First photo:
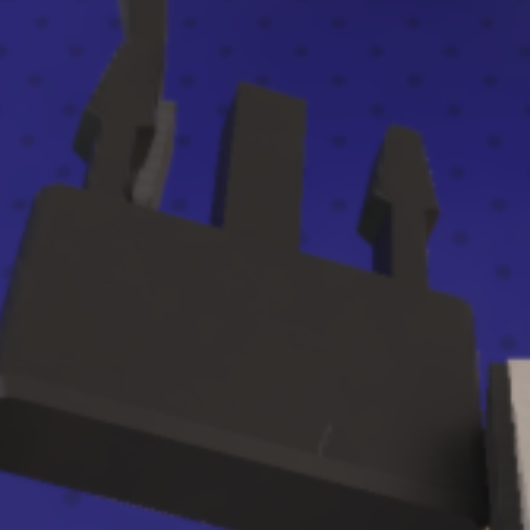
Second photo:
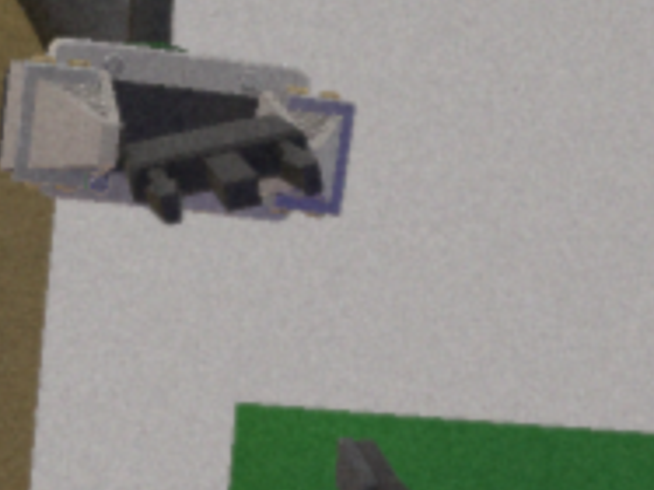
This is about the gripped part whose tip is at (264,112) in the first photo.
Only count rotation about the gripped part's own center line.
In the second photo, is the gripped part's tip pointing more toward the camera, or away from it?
Toward
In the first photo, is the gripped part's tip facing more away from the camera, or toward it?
Away
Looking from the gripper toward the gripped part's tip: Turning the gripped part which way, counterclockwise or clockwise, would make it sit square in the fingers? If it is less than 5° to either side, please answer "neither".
Counterclockwise
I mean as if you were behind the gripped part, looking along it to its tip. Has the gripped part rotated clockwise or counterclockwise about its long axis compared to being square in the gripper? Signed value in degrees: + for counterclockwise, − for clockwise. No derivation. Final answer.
-19
